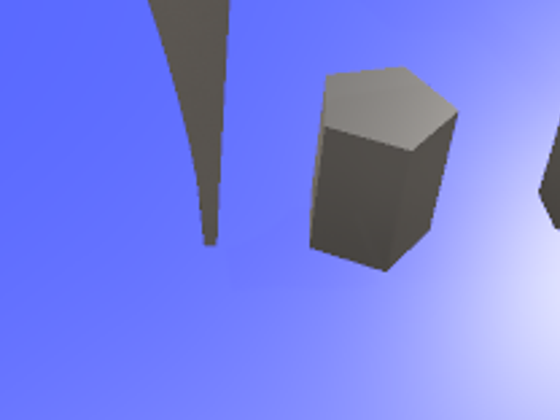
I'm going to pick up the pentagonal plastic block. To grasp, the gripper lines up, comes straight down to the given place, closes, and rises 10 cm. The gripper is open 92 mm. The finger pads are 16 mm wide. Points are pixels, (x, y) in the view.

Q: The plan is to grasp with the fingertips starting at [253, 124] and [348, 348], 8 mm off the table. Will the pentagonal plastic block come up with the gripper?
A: No
